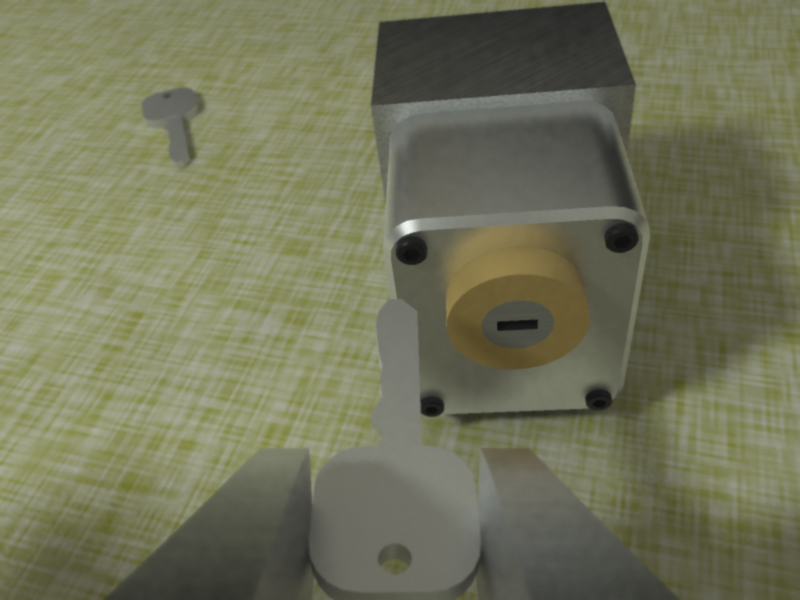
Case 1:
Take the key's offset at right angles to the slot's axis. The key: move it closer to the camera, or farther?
Farther
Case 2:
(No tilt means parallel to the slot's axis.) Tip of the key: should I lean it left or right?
Right.
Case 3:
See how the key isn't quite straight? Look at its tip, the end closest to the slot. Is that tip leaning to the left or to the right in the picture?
Left
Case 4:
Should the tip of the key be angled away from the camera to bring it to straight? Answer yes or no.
no
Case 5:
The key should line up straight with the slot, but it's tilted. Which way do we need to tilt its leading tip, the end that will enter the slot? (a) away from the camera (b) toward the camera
b
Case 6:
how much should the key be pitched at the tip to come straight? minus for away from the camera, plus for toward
+5°
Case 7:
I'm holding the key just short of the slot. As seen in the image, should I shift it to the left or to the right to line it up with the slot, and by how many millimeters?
To the right, 21.2 mm
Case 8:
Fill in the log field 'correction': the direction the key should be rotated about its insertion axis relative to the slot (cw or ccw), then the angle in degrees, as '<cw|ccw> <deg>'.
ccw 6
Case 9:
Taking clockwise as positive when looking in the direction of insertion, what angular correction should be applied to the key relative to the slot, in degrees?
-6°
